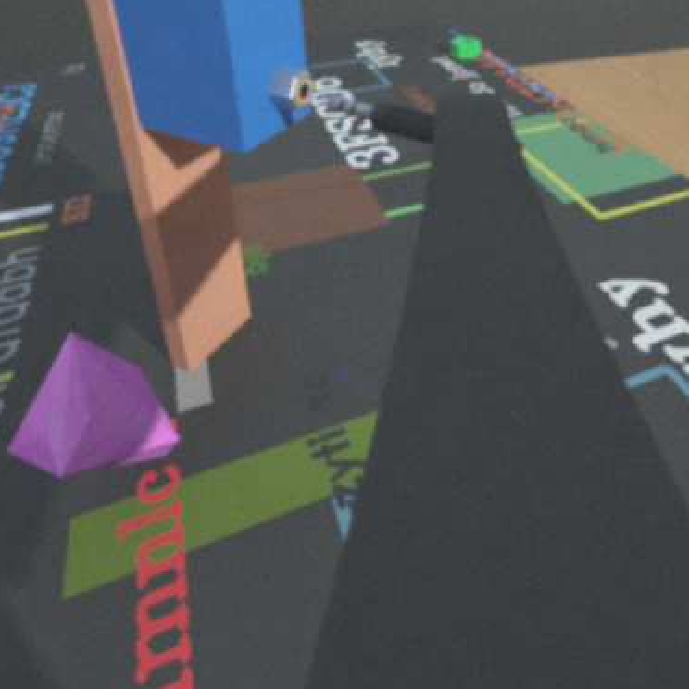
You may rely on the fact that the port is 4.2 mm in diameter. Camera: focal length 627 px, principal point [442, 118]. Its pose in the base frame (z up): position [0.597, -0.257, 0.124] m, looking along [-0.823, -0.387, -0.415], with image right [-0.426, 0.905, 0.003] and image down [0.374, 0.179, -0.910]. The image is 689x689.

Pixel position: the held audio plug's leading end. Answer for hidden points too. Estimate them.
[330, 102]

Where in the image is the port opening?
[304, 91]

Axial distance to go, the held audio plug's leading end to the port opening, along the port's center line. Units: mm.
10.0 mm

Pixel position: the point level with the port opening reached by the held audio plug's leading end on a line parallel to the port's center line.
[295, 95]

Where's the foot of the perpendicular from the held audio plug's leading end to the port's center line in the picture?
[338, 98]

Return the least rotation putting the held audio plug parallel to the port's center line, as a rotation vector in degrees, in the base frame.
[0, 0, 6]

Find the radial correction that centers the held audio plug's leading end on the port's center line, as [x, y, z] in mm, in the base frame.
[-3.4, 0.0, -0.3]

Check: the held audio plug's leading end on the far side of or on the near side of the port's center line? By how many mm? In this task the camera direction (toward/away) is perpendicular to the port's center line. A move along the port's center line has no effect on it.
near side, 3.1 mm

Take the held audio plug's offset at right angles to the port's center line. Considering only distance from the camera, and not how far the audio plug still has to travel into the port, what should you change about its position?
Move it farther from the camera

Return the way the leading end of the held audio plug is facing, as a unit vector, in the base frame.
[-0.10, -0.99, 0.00]

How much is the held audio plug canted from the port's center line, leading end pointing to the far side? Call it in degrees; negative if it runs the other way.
5

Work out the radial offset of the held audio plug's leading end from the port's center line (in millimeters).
3.4 mm
